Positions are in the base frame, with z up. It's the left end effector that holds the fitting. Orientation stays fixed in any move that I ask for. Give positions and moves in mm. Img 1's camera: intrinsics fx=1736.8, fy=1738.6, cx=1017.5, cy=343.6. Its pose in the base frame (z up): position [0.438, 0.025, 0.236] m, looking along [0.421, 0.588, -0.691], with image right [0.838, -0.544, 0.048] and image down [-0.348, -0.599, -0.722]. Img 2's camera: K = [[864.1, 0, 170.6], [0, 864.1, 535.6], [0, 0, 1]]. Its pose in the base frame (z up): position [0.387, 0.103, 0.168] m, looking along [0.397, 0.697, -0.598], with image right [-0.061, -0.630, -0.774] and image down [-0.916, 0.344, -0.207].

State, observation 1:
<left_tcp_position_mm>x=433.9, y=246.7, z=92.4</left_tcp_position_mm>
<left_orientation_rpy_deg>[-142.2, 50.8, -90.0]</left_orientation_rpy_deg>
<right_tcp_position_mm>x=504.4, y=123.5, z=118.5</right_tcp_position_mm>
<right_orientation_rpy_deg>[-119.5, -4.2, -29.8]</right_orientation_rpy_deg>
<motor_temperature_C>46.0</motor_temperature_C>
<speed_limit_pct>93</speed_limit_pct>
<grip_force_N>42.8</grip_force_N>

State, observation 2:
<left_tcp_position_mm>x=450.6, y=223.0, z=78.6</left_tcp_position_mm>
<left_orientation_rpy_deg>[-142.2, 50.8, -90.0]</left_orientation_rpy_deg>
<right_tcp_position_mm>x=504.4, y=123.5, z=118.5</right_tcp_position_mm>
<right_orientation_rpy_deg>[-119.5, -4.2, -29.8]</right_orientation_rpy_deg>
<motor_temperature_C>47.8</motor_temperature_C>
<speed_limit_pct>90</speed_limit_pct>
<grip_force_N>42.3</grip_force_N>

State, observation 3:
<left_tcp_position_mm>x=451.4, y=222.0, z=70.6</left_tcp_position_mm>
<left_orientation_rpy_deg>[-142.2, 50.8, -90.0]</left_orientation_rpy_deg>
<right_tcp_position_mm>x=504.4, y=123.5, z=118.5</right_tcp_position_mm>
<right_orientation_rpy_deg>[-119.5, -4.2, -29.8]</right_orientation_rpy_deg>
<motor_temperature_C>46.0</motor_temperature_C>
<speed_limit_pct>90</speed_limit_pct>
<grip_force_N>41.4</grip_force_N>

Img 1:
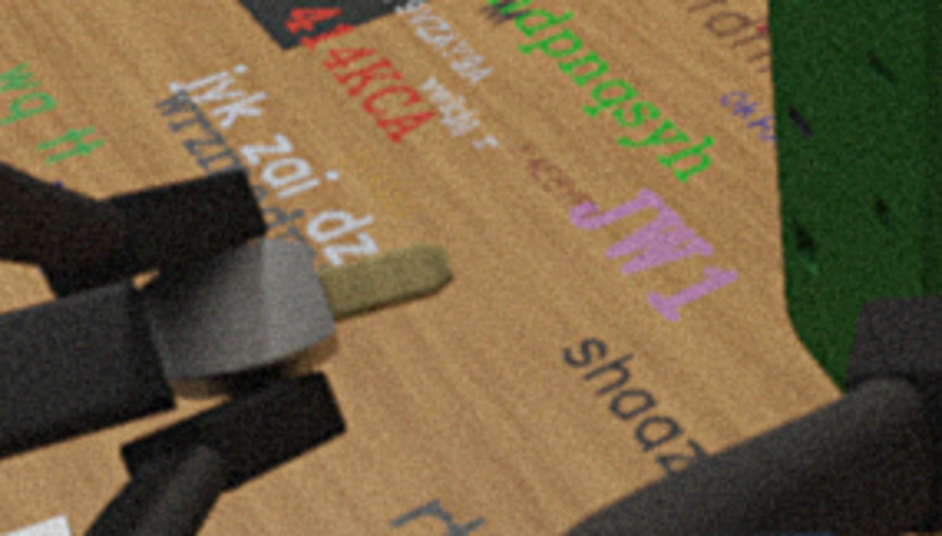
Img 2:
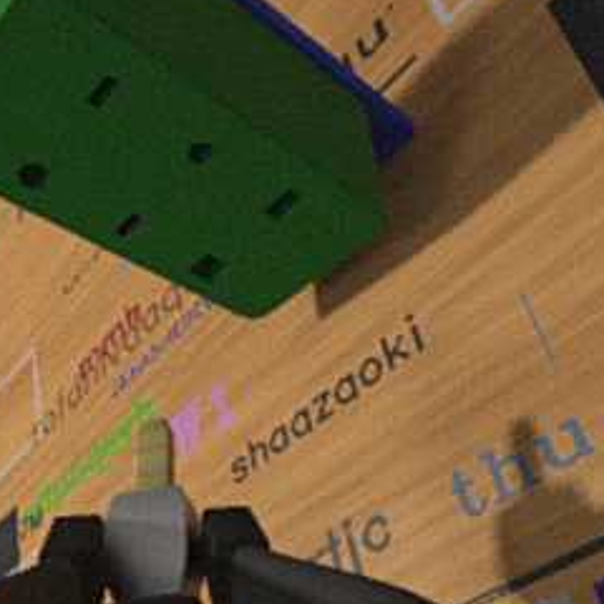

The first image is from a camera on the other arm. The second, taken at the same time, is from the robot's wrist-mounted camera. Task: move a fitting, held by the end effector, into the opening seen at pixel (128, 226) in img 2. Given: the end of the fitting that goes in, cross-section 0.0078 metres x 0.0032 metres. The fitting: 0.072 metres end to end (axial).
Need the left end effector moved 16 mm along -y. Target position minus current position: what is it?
x=0.0, y=-16.0, z=0.0

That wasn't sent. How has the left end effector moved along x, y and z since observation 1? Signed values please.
x=17.5, y=-24.7, z=-21.8

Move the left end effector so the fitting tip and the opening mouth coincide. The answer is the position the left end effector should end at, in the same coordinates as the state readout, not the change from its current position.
x=511.4, y=231.4, z=67.2
